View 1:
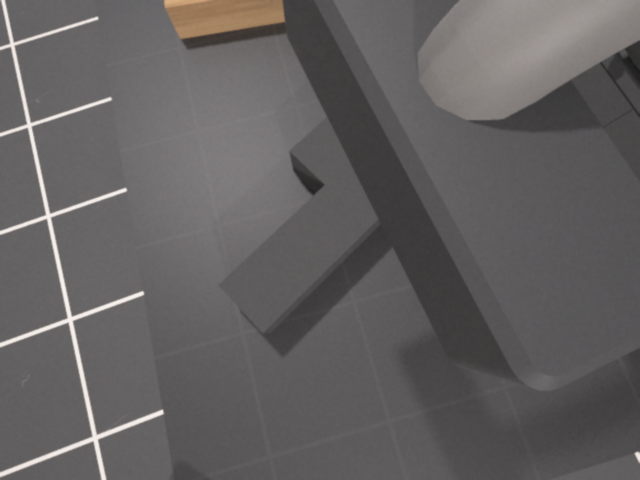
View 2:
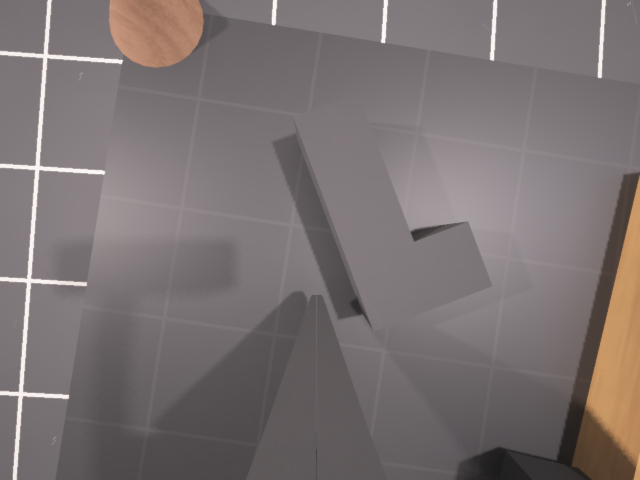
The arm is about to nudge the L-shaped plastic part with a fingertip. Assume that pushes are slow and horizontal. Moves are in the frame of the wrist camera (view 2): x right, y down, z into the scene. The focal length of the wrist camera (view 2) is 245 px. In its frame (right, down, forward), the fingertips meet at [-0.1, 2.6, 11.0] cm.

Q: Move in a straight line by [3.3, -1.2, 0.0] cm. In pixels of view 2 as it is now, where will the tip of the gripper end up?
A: [389, 271]

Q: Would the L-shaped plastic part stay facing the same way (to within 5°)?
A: No

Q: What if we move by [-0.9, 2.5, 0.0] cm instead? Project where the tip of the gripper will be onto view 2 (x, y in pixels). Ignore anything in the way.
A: [297, 353]

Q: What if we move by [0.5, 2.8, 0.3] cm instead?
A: [328, 358]
